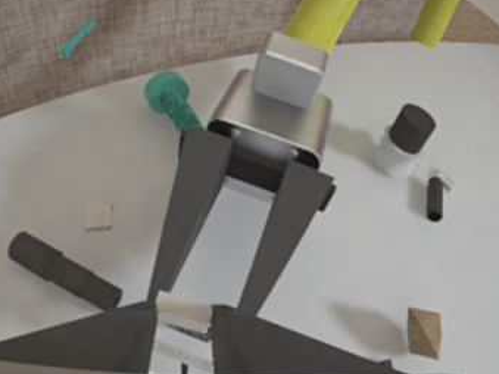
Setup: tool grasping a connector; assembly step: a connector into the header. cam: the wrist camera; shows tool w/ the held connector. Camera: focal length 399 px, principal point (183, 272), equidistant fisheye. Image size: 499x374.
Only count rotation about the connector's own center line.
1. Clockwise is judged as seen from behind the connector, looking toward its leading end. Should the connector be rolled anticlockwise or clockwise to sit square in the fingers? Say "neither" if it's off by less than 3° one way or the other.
anticlockwise

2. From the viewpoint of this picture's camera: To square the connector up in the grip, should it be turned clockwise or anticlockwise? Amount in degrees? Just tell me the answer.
anticlockwise, 15°

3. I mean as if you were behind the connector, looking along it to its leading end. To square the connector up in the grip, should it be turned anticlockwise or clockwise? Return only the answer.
anticlockwise
